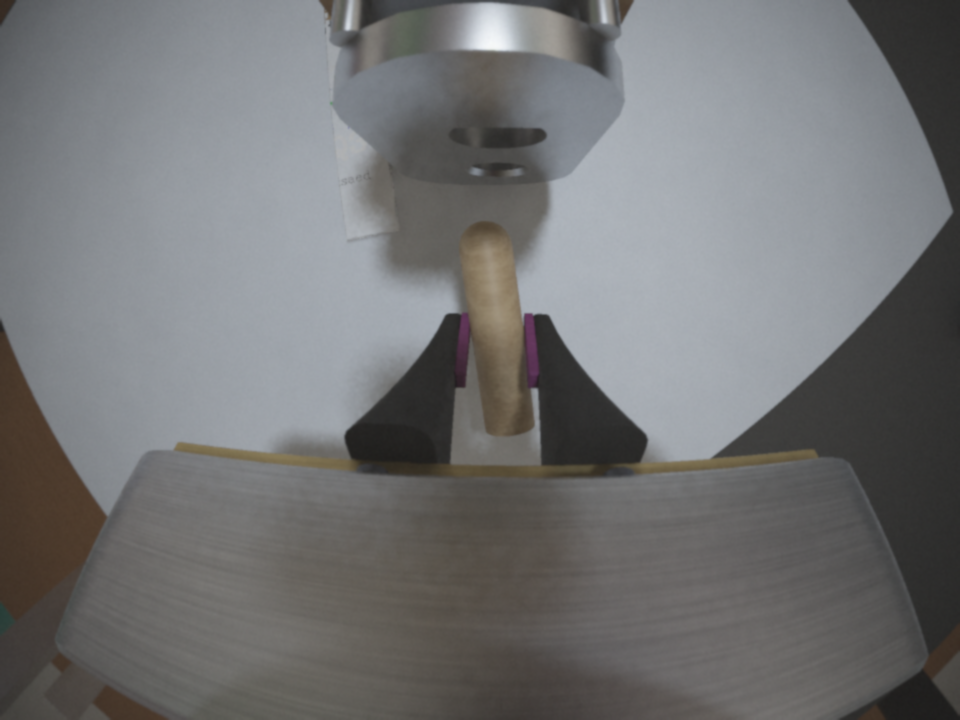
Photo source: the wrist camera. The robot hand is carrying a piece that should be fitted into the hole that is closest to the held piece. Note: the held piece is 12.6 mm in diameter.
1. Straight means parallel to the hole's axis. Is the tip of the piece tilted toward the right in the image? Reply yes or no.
no
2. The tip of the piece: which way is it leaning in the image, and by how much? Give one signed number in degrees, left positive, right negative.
8°
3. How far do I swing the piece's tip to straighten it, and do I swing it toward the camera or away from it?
2°, toward the camera
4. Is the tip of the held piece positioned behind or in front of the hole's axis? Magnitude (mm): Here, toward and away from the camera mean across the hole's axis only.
1.6 mm in front
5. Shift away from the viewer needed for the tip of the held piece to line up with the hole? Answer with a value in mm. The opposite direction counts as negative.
1.6
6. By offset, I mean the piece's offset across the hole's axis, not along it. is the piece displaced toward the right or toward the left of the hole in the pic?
toward the left
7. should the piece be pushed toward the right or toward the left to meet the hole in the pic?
toward the right
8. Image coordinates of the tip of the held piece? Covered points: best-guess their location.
[481, 221]
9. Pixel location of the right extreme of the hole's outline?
[525, 170]
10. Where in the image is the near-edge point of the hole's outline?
[498, 164]
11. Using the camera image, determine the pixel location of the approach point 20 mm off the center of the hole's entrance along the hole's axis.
[497, 251]
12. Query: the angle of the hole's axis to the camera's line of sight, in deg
77
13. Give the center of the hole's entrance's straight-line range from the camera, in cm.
10.6 cm
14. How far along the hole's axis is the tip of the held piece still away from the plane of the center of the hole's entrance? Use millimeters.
13.0 mm
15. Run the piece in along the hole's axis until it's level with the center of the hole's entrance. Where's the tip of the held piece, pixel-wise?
[481, 168]
